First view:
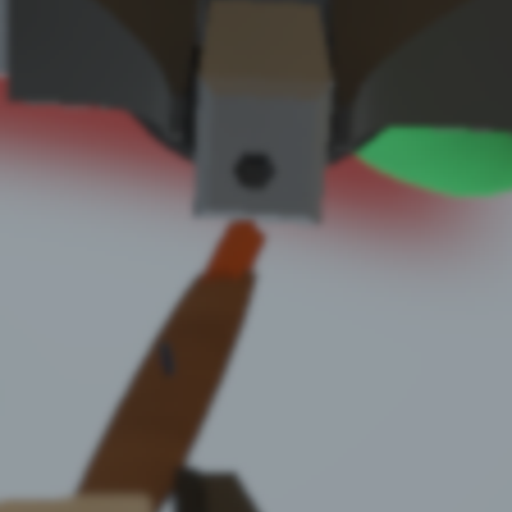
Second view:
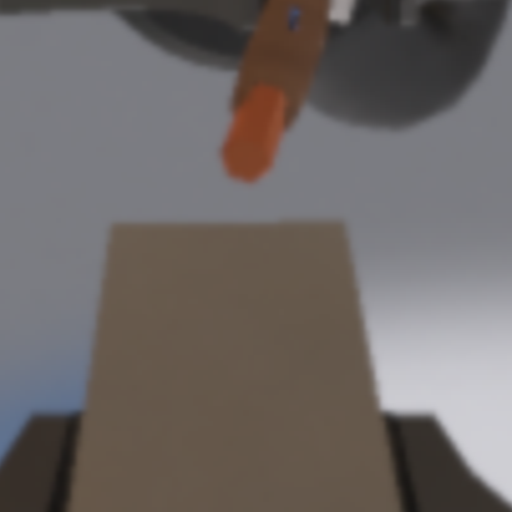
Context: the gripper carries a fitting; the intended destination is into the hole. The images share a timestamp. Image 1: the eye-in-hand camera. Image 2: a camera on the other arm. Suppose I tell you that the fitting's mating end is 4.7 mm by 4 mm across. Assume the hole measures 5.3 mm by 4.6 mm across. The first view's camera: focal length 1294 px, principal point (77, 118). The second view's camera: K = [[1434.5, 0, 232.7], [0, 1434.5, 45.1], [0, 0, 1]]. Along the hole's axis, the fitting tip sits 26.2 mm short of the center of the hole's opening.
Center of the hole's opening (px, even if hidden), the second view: (237, 351)
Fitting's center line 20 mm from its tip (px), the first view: (201, 326)
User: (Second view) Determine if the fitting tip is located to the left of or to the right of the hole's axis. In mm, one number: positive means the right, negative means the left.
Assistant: +1.2
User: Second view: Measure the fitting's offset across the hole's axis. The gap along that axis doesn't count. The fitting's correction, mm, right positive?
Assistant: -1.2 mm
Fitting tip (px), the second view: (245, 161)
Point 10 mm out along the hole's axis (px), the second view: (235, 280)
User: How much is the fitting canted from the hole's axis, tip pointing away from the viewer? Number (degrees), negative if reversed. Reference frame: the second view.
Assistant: 0
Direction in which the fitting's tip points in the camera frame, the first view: [0.29, -0.28, 0.91]
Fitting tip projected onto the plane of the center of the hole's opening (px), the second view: (253, 318)
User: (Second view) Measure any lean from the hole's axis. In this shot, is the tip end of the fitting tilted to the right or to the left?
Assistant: It's tilted to the left.
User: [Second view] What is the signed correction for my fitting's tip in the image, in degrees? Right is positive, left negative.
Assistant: 10°
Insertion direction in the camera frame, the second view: [0.01, 0.33, -0.94]
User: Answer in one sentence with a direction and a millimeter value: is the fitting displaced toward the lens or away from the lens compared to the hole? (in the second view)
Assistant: It is displaced 2.5 mm toward the lens.
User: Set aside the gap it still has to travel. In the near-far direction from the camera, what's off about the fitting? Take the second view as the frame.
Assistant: It's too near the camera.
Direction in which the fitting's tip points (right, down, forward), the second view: [-0.15, 0.34, -0.93]
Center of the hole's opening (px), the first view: (254, 170)
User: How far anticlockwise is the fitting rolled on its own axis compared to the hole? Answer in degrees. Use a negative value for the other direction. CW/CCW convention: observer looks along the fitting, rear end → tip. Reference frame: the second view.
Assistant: +13
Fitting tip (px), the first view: (244, 238)
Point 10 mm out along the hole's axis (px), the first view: (254, 202)
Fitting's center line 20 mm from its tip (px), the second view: (275, 76)
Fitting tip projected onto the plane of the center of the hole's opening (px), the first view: (246, 149)
